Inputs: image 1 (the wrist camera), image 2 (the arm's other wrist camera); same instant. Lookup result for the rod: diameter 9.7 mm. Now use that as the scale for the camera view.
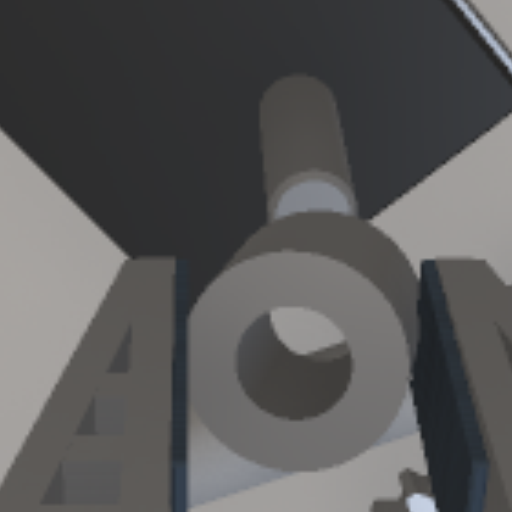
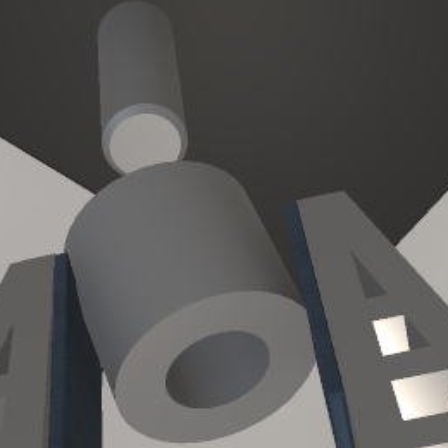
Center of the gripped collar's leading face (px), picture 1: (321, 310)
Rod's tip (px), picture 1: (312, 214)
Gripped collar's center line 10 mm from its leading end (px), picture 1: (307, 336)
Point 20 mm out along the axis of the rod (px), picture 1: (325, 302)
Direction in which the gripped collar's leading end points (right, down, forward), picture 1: [0.20, -0.28, 0.94]
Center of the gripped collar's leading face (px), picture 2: (157, 237)
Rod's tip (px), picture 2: (145, 145)
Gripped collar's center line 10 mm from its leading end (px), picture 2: (188, 305)
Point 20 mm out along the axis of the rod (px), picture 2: (153, 238)
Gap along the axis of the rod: 20.8 mm
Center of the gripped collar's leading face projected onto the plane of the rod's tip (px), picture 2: (148, 141)
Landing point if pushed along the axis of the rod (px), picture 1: (308, 218)

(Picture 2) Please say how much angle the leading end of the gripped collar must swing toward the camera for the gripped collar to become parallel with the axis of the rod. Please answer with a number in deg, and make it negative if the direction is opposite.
-12

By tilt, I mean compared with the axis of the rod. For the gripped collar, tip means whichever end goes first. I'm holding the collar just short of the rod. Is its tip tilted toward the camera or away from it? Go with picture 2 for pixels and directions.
Toward the camera.

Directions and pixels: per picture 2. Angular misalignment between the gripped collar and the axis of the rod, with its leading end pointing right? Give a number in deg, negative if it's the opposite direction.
-13

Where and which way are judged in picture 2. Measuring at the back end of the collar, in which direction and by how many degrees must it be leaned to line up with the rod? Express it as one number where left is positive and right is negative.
+13°

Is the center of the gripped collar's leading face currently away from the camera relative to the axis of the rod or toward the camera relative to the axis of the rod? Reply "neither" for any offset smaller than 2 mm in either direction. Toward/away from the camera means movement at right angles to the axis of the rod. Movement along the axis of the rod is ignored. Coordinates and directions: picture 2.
neither

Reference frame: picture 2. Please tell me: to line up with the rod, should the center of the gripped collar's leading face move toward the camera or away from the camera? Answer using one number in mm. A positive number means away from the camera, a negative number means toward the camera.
0.5
